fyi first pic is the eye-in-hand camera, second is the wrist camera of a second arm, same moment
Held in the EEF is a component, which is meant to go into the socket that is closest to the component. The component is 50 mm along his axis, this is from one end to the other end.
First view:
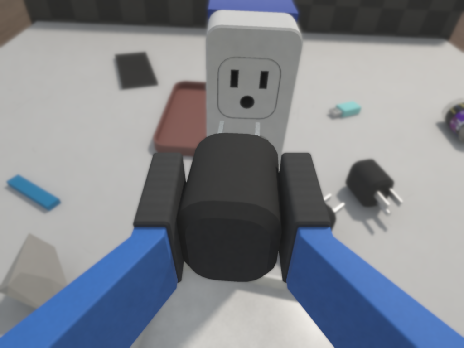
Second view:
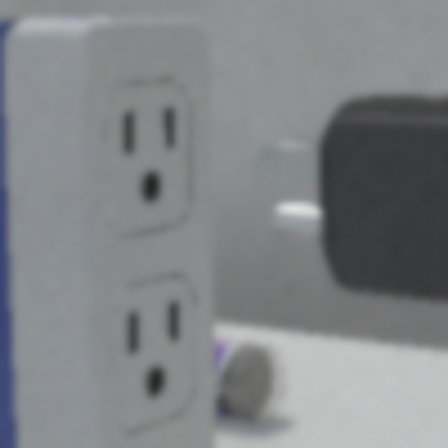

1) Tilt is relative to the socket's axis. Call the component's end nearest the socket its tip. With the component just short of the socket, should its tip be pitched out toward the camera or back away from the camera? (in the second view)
Out toward the camera
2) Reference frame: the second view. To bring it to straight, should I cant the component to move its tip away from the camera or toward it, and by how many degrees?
Tip toward the camera, 5°
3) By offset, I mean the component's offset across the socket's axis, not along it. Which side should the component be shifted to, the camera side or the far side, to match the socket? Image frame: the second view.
The far side, 3.6 mm.
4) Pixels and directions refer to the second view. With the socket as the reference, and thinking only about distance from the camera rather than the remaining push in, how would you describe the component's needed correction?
Further from the camera
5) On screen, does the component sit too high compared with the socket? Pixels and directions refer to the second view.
No
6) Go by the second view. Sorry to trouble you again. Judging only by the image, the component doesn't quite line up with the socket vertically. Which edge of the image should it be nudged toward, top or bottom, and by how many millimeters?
Top, 4.1 mm
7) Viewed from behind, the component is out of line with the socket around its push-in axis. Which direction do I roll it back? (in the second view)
Clockwise
